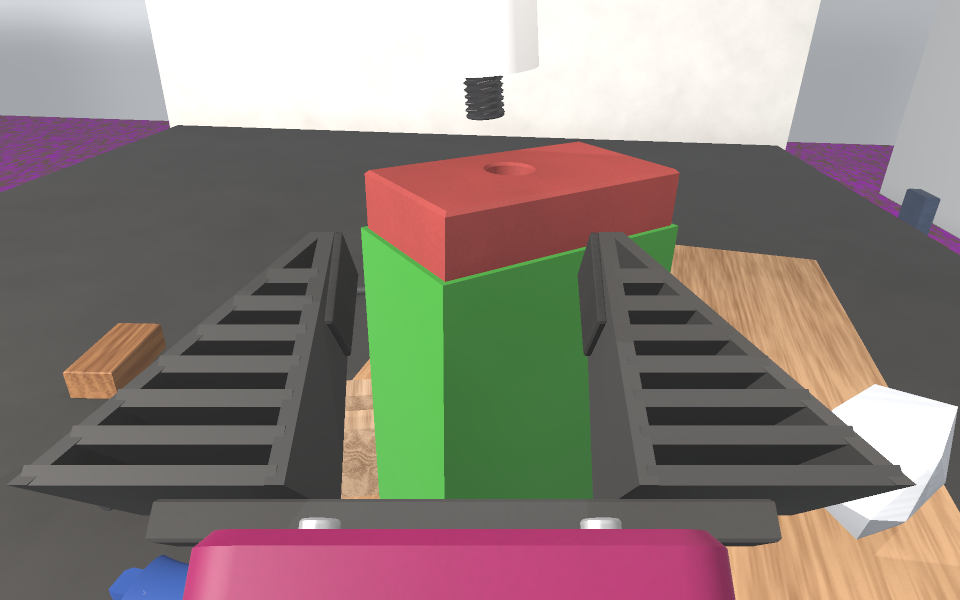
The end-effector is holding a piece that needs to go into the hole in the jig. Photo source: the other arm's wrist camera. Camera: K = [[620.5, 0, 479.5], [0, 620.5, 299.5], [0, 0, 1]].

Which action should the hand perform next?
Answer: Swing the piece's top 5 deg to the right, pivoting on its leading end. Shift the piece 6.3 mm to the right and 11.4 mm toward the viewer. Then push it straight in.
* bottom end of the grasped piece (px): [485, 116]
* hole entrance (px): [509, 168]
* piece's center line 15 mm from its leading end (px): [481, 52]
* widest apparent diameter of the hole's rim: 47 px
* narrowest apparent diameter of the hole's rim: 12 px
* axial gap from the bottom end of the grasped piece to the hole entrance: 10.0 mm
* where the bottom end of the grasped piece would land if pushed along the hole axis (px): [484, 156]
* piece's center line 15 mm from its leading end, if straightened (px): [487, 51]
